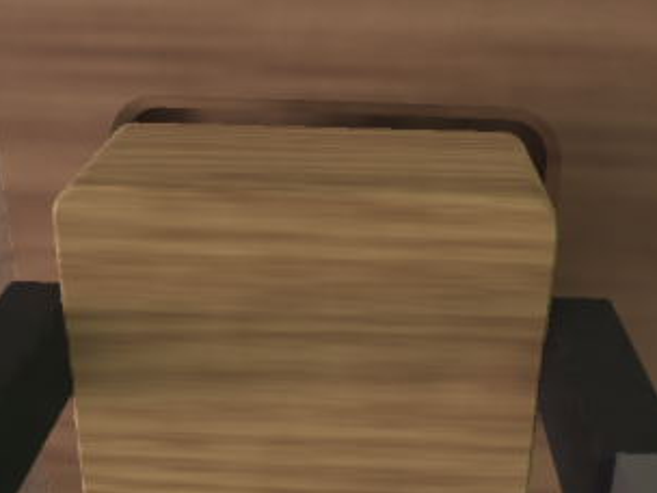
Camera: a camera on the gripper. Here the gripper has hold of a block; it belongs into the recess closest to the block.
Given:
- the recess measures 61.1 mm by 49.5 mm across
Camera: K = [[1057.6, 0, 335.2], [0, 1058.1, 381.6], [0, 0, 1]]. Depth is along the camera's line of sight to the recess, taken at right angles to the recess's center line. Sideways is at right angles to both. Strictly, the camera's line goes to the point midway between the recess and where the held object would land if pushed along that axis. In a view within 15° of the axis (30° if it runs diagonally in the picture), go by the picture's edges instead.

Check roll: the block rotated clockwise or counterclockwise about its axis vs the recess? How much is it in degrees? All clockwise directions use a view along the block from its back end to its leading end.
clockwise, 1°
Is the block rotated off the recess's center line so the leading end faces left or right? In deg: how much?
left, 7°
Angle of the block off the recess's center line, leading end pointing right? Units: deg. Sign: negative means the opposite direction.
-7
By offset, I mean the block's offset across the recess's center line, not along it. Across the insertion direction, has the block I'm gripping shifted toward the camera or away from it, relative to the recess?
It has shifted toward the camera.
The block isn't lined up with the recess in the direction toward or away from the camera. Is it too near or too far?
Too near
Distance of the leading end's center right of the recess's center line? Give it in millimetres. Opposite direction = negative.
-2
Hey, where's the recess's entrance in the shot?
(329, 281)
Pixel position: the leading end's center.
(316, 282)
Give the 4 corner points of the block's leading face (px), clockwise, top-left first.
(109, 121), (529, 131), (499, 425), (132, 413)
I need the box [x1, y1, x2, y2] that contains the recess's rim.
[119, 107, 550, 441]
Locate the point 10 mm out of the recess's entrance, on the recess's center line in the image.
(316, 306)
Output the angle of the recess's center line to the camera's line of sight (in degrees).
24°
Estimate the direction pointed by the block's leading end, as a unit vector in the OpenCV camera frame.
[0.04, -0.46, 0.89]
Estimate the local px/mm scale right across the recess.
6.7
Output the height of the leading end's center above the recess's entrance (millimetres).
4 mm
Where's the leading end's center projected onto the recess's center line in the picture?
(324, 291)
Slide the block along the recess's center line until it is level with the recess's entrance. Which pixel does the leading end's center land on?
(322, 272)
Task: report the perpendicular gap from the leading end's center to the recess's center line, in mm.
2 mm
